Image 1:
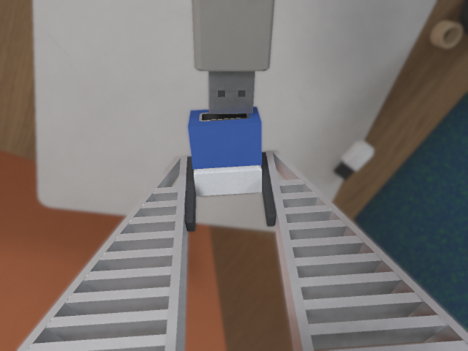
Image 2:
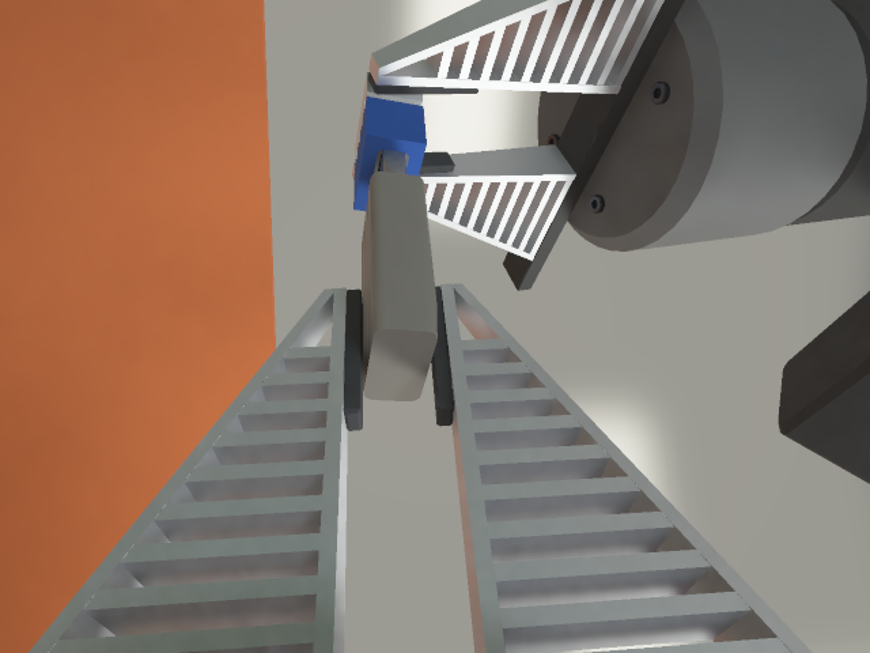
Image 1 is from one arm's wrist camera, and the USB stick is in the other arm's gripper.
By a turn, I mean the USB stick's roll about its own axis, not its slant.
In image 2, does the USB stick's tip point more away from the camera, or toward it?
Away
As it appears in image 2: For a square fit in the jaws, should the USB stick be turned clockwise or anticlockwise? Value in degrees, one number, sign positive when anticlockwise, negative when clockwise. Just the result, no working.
10
